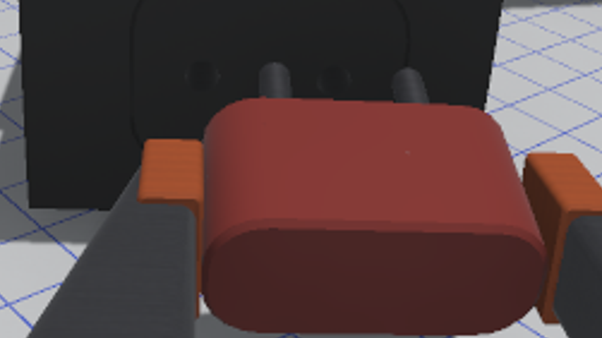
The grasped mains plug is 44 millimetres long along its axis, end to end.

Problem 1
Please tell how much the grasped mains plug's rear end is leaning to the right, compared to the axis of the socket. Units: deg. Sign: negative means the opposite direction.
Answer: -1
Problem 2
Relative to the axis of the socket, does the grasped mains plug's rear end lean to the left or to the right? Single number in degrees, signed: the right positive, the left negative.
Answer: -1
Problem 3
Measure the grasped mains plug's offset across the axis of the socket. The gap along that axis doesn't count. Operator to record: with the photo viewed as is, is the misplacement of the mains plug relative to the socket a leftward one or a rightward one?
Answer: Rightward
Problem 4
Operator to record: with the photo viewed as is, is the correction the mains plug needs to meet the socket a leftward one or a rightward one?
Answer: Leftward
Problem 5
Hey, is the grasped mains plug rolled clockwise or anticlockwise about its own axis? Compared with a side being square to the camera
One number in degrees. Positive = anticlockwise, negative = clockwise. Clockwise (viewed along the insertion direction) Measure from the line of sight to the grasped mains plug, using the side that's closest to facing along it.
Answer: -15
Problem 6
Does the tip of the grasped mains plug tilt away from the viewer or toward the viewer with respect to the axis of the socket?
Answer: Toward
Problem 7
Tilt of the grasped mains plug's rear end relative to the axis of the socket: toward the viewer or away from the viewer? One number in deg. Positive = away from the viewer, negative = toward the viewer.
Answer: +6
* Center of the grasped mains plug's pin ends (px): (340, 76)
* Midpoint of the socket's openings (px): (268, 78)
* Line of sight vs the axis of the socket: 25 degrees
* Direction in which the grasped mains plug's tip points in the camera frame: [-0.04, -0.63, 0.78]
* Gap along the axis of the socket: 1.9 mm
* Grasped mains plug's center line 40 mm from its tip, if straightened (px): (377, 230)
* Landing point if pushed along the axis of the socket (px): (339, 71)
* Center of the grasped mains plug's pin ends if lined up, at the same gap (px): (268, 84)
